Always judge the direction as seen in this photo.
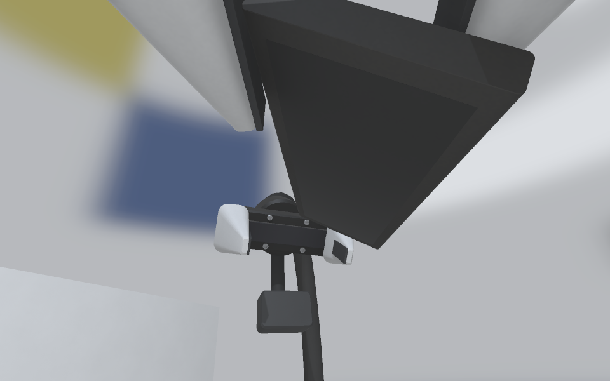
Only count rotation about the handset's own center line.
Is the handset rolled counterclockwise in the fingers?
No
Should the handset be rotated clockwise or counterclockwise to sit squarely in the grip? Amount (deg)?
Counterclockwise, 28°
